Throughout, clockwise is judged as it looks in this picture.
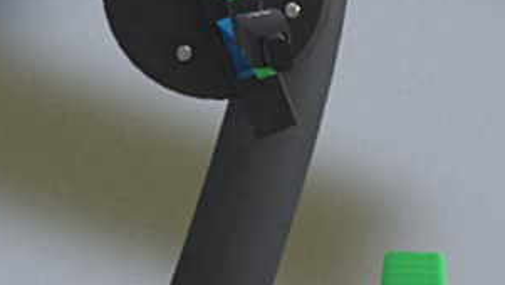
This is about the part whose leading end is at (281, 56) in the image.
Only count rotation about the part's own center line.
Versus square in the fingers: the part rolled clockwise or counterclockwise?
clockwise
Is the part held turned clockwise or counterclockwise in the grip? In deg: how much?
clockwise, 11°
